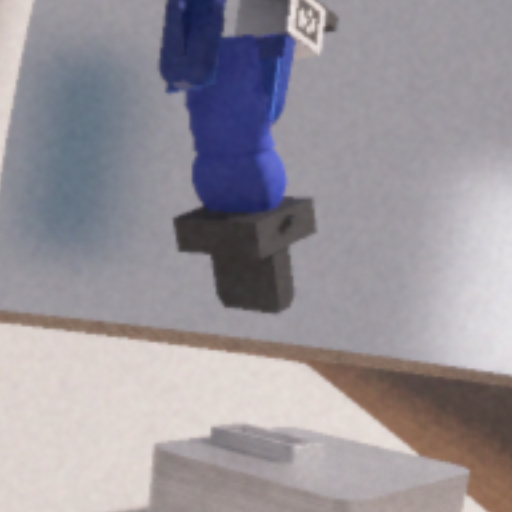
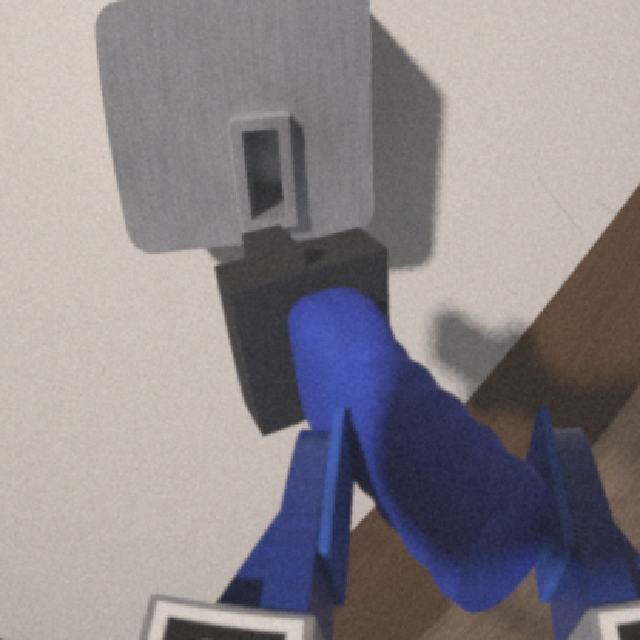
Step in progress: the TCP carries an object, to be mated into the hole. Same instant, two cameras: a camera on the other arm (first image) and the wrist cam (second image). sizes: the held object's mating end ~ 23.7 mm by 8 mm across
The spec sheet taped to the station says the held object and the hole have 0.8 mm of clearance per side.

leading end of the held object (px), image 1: [257, 307]
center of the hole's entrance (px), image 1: [267, 434]
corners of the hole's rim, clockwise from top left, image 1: [225, 427], [244, 424], [310, 440], [291, 443]
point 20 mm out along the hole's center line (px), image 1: [274, 368]
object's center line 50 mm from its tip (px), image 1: [232, 144]
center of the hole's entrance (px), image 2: [263, 175]
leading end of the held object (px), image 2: [262, 272]
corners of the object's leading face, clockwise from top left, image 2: [241, 234], [271, 226], [282, 306], [254, 314]
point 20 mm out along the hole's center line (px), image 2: [261, 203]
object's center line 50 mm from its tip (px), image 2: [375, 412]
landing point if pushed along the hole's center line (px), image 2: [265, 205]
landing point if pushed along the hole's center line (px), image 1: [245, 428]
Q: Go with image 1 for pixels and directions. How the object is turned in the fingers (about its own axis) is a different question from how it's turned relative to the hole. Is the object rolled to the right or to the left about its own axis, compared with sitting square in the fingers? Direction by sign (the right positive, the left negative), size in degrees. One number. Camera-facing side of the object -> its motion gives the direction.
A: 1
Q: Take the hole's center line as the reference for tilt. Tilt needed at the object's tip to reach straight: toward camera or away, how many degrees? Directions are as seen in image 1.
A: Toward, 16°
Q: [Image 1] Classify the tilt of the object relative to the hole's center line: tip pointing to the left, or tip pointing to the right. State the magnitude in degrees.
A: right, 12°
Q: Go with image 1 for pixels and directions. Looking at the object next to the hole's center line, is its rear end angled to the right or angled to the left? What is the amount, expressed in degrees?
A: left, 12°
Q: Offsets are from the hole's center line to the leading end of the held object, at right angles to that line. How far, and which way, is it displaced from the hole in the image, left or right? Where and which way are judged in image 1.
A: 7 mm left
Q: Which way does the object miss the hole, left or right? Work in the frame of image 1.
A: left
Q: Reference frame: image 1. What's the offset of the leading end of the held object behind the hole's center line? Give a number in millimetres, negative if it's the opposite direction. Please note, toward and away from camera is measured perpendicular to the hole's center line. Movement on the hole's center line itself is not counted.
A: 6
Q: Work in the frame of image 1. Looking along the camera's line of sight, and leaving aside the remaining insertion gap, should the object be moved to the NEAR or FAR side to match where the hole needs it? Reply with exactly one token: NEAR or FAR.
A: NEAR
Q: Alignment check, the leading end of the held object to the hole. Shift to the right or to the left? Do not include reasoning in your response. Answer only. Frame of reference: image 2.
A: left
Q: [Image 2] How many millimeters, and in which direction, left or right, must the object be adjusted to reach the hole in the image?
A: 1 mm, left
